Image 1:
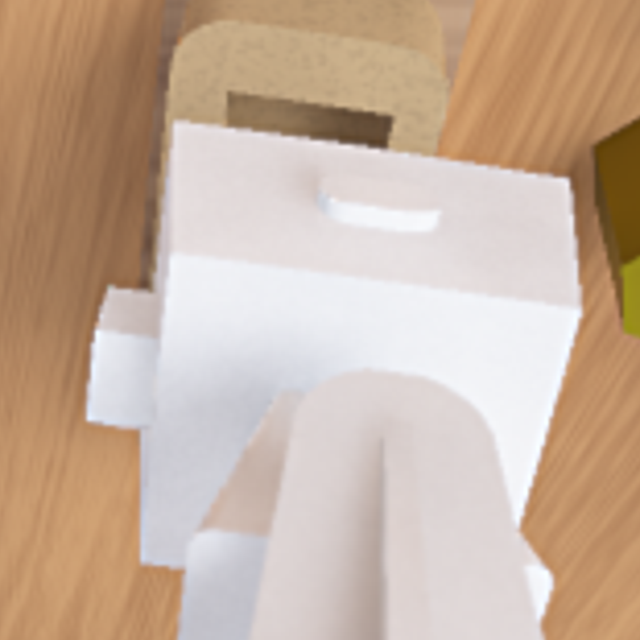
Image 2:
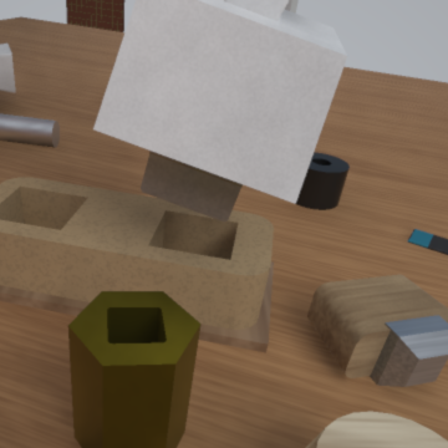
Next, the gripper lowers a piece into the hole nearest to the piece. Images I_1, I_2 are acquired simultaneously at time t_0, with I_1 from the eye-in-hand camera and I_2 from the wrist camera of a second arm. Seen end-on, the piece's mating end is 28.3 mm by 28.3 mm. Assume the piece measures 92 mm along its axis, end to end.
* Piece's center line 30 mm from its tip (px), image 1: (344, 350)

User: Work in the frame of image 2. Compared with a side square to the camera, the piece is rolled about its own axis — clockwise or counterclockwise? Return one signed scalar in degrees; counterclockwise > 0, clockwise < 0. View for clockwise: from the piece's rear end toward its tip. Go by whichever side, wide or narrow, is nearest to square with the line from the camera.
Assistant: -2
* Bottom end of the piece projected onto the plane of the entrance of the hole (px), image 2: (184, 243)
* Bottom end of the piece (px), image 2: (190, 190)
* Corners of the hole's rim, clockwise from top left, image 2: (165, 210), (238, 222), (230, 260), (148, 245)

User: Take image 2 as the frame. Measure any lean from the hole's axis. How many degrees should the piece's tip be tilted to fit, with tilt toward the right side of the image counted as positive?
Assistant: 12°

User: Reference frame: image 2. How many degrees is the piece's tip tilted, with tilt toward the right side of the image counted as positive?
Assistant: -12°

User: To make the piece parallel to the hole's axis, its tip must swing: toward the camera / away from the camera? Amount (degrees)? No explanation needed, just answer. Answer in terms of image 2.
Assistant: Toward, 1 degree
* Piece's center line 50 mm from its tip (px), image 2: (247, 24)
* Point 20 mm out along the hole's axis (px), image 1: (293, 239)

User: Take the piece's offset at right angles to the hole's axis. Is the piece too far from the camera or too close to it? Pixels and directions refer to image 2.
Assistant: Too close to the camera, by 7.9 mm.

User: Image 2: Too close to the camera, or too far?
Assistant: Too close.
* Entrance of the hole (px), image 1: (299, 171)
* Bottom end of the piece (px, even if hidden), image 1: (341, 258)
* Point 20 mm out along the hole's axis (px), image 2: (202, 181)
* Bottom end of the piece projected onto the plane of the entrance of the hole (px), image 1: (343, 190)
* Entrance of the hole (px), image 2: (195, 233)

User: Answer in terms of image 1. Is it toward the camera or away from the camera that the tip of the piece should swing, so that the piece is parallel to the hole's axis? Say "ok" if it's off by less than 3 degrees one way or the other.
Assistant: Toward

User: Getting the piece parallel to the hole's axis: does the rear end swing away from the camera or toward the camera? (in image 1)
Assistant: Away

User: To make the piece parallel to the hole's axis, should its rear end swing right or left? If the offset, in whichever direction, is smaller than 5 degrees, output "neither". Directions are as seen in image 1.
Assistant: neither
